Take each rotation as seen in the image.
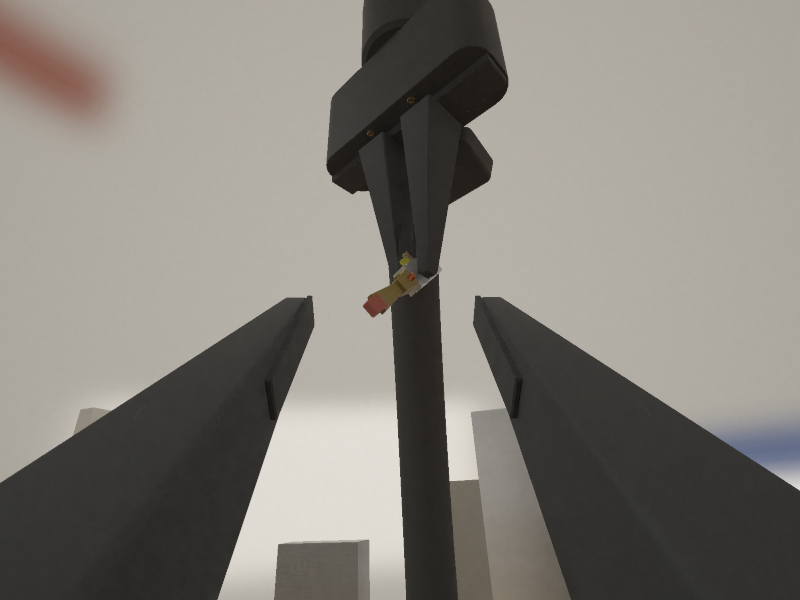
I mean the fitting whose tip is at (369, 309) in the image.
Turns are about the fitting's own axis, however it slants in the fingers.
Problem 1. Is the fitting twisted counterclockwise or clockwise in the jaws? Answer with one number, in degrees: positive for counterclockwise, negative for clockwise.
15.4
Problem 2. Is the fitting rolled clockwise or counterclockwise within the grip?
Counterclockwise
